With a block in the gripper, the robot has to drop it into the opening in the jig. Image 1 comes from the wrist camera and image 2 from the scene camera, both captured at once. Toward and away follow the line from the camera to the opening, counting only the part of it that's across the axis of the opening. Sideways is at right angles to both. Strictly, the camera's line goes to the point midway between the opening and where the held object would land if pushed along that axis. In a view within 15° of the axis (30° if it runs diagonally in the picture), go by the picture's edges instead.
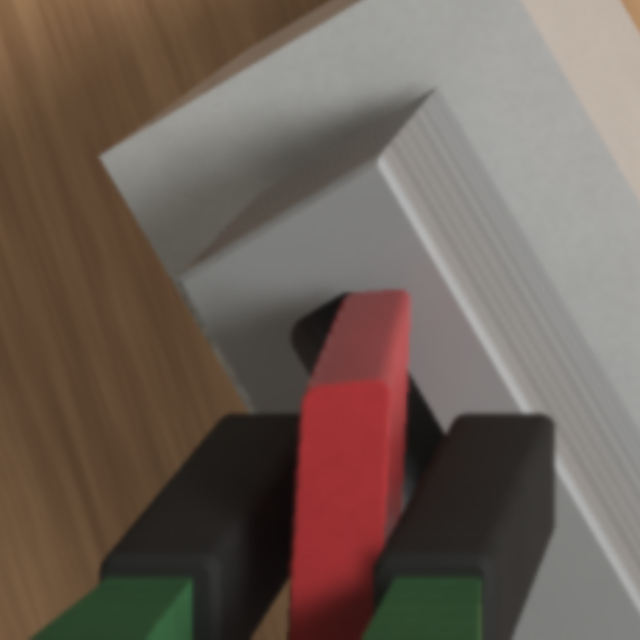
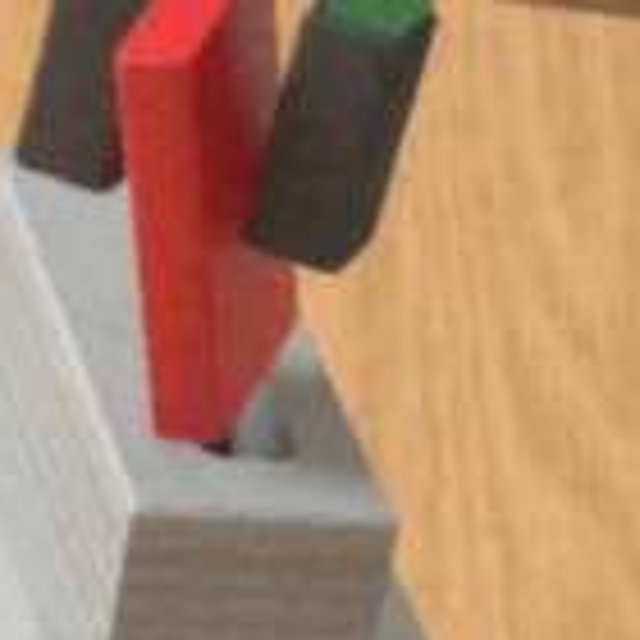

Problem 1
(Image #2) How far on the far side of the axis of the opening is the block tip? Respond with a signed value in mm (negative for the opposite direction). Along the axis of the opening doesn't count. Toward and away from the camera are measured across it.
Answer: -0.9
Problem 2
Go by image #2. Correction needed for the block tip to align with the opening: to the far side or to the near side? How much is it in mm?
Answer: far side, 0.9 mm
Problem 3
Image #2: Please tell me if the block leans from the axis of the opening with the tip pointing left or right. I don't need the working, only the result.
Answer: right
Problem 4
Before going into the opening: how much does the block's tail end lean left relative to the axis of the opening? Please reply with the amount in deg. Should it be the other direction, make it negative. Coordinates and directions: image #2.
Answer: 14
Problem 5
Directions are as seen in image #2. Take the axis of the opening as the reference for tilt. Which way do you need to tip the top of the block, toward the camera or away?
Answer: away
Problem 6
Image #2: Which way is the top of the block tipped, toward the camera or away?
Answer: toward
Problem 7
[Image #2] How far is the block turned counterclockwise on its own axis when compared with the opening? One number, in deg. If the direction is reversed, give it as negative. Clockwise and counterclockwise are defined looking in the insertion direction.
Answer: -31
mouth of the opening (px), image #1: (377, 405)
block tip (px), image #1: (371, 406)
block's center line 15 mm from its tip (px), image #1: (356, 463)
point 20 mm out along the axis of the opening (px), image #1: (297, 547)
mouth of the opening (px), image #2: (226, 399)
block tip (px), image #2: (226, 376)
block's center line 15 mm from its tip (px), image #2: (210, 186)
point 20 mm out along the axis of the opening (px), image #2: (277, 132)
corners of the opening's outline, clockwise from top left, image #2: (154, 339), (247, 343), (300, 462), (204, 458)
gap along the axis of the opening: 2.1 mm
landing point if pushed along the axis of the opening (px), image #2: (221, 404)
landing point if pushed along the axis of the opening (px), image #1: (378, 393)
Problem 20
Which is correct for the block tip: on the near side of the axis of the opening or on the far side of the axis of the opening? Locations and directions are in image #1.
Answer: near side
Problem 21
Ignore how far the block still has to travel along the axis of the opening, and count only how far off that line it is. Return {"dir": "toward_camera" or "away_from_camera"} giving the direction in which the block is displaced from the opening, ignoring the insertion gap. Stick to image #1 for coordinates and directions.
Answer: {"dir": "toward_camera"}
